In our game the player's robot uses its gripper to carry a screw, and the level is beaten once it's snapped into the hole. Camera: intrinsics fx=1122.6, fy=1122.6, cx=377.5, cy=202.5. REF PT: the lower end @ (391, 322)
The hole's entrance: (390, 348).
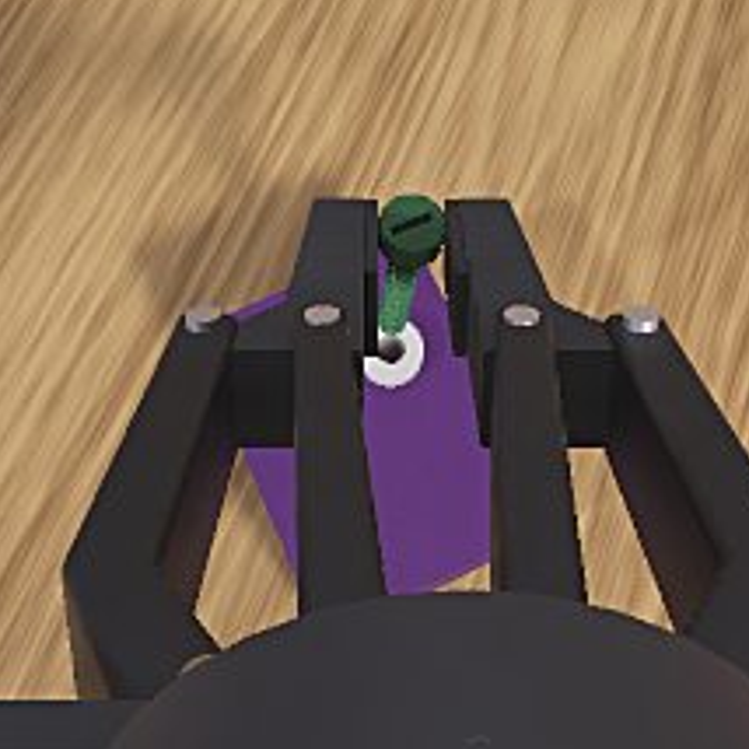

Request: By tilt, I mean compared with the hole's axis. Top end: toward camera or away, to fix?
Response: toward
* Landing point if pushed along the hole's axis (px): (389, 341)
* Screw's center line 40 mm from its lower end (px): (410, 236)

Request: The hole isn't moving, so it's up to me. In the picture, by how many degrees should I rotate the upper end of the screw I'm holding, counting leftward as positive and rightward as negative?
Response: 2°

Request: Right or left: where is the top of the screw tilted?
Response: right
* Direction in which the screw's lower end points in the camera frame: [-0.07, 0.45, 0.89]

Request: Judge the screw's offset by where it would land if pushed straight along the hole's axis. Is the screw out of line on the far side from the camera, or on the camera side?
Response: On the far side from the camera, 1.6 mm.

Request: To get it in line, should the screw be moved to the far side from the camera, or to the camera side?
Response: To the camera side, 1.6 mm.
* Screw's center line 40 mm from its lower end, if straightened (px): (401, 247)

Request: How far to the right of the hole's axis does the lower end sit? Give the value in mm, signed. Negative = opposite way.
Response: -0.5

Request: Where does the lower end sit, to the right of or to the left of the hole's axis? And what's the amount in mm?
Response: Left, 0.5 mm
